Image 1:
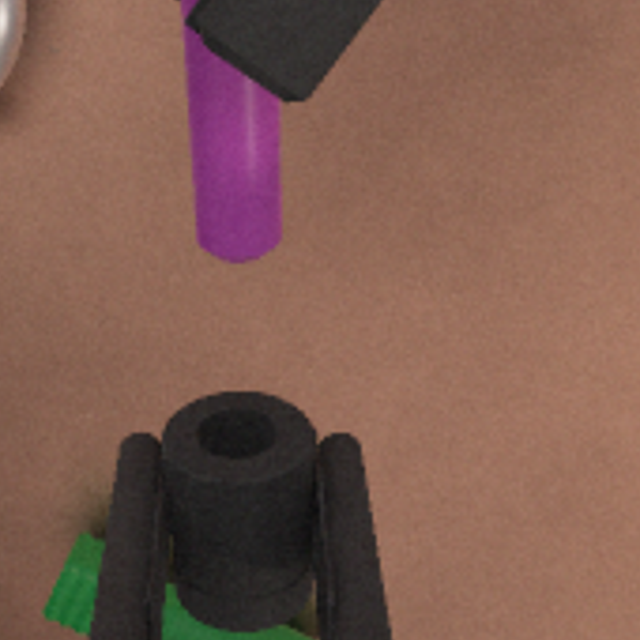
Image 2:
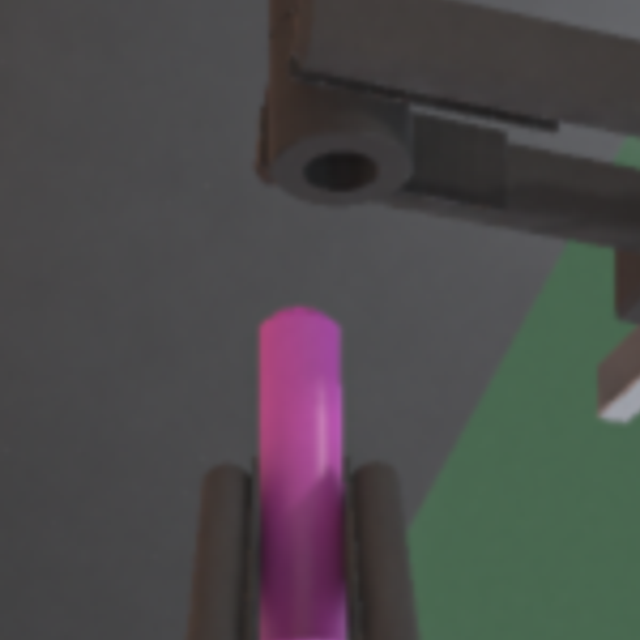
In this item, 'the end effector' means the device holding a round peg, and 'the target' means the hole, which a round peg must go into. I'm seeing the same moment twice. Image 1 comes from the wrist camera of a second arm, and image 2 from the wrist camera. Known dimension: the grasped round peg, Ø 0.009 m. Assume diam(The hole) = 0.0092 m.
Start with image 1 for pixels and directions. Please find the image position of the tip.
[239, 248]
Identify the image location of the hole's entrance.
[237, 432]
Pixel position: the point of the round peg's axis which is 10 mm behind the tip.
[236, 159]
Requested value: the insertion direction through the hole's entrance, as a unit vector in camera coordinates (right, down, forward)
[0.04, 0.79, 0.61]
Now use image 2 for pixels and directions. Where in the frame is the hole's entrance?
[341, 172]
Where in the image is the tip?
[299, 319]
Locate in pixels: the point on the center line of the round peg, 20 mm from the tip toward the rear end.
[301, 488]
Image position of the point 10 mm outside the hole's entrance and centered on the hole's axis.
[342, 247]
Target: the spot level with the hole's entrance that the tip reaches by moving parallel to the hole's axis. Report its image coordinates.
[297, 162]
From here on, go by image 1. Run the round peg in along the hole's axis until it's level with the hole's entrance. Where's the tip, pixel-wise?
[245, 403]
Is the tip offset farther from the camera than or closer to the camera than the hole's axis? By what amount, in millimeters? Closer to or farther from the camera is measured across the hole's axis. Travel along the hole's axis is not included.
5.5 mm farther
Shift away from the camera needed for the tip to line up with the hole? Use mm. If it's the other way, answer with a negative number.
-5.5
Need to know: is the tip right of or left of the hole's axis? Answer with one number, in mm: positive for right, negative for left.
1.1
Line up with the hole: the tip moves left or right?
left
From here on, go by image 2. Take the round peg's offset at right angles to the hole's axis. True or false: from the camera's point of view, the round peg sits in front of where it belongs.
True
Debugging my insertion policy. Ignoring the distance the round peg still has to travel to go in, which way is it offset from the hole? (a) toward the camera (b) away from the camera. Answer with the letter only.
a
